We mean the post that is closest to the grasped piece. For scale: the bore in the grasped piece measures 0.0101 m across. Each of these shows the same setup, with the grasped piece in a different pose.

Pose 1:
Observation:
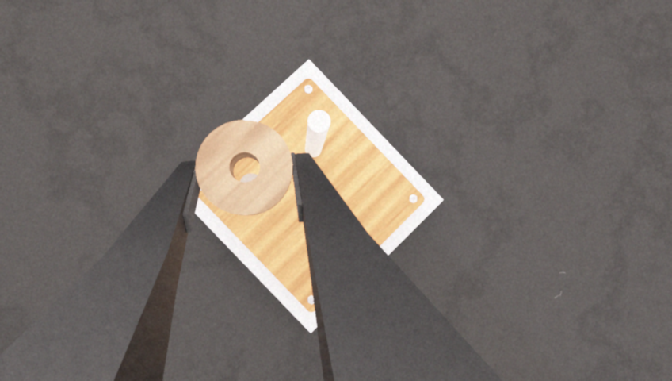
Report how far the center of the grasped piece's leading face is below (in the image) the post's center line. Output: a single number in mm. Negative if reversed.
-4

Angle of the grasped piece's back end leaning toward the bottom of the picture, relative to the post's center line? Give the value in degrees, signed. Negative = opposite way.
-0.1

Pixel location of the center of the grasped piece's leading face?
[247, 171]

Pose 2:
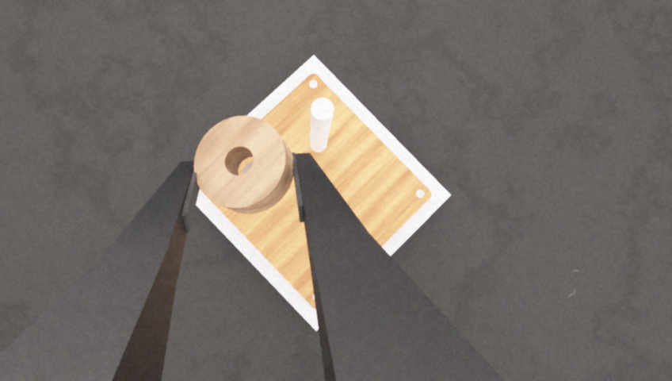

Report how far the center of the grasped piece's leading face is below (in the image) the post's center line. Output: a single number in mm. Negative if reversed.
0

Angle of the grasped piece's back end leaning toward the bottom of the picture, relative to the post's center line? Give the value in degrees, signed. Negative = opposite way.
-6.5

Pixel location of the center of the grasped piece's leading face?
[251, 170]

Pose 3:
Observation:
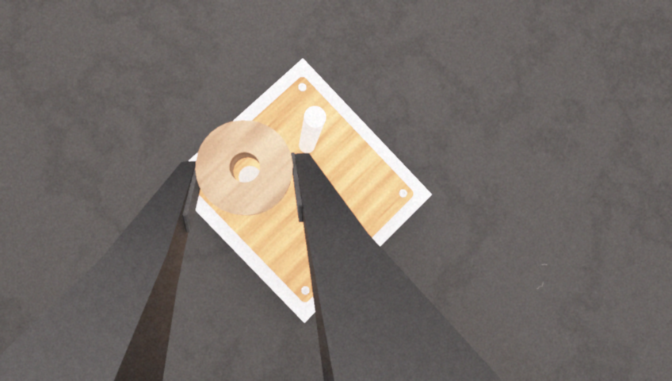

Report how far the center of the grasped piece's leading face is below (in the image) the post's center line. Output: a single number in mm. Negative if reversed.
0

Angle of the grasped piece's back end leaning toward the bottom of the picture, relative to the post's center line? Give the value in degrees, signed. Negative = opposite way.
0.0

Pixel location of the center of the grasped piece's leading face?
[247, 171]

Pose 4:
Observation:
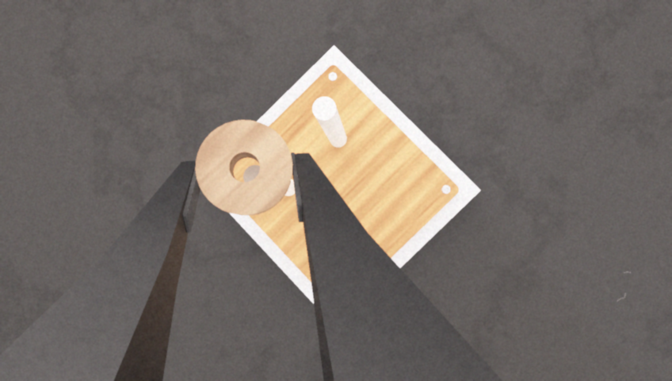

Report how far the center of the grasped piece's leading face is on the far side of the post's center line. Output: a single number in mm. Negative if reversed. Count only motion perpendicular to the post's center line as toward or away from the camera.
2

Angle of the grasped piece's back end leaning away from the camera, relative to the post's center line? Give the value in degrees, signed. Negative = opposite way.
-10.5

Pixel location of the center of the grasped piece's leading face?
[247, 171]
